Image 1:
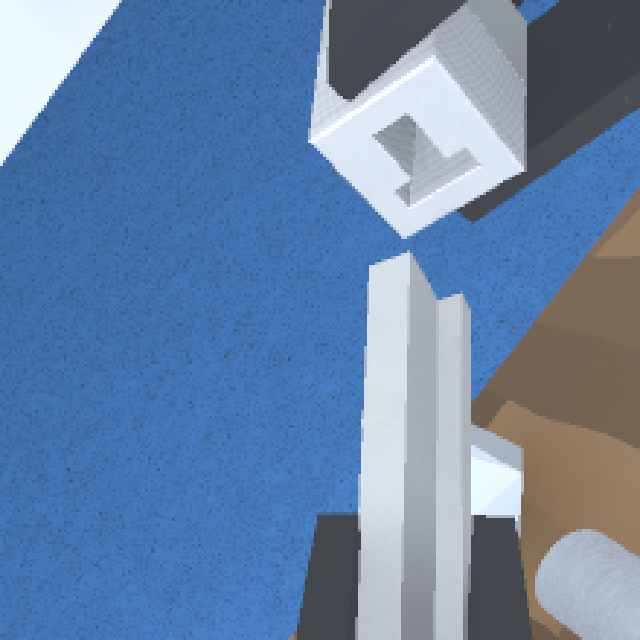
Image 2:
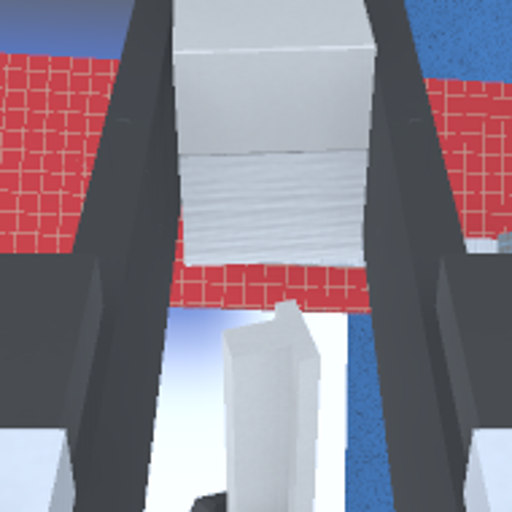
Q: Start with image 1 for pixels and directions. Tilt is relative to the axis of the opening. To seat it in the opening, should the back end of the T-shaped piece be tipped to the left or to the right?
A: left
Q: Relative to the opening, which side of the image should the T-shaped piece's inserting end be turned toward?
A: Right
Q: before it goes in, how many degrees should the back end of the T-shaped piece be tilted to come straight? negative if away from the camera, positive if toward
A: -2°
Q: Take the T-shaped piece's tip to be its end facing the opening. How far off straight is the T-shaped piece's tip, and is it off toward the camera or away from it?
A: 2°, away from the camera
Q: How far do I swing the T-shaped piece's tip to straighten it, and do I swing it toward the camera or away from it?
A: 2°, toward the camera
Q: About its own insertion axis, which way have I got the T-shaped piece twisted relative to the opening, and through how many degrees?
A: Clockwise, through 13 degrees.
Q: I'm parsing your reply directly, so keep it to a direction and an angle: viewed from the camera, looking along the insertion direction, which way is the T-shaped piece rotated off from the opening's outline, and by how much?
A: clockwise 13°
